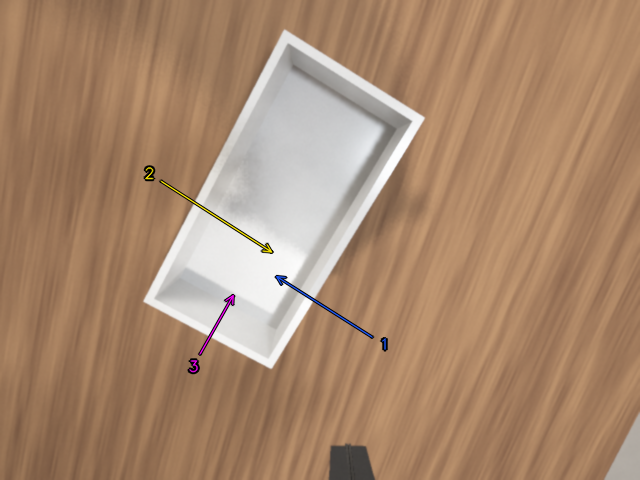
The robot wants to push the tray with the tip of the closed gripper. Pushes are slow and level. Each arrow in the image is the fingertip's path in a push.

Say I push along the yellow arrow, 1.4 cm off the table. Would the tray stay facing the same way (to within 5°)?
No.
